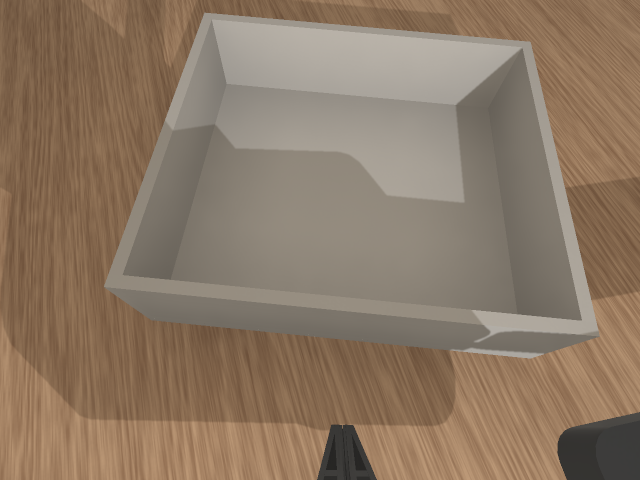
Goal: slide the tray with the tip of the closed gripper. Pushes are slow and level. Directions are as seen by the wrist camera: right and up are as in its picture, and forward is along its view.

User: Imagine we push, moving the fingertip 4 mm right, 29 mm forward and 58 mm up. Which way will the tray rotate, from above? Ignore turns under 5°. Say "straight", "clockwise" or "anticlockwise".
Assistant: straight

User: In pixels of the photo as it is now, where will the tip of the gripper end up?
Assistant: [347, 247]

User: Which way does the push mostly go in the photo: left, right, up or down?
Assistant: up

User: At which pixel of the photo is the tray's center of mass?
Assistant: [352, 180]
